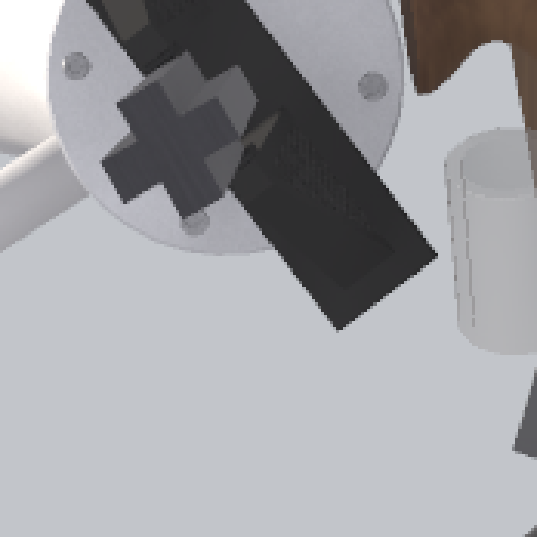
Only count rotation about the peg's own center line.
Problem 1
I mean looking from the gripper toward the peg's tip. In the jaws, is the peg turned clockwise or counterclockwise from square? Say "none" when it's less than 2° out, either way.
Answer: counterclockwise
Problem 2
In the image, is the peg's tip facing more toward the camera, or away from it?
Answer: toward
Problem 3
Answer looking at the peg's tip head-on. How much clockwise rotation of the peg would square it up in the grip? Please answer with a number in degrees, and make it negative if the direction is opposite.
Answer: -7.5
